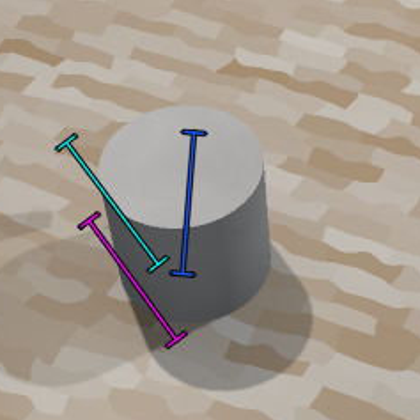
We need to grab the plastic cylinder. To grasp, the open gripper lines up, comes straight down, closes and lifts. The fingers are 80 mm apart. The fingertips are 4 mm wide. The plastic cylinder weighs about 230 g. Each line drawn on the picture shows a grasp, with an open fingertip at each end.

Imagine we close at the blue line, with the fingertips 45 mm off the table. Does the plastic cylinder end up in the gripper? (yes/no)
yes
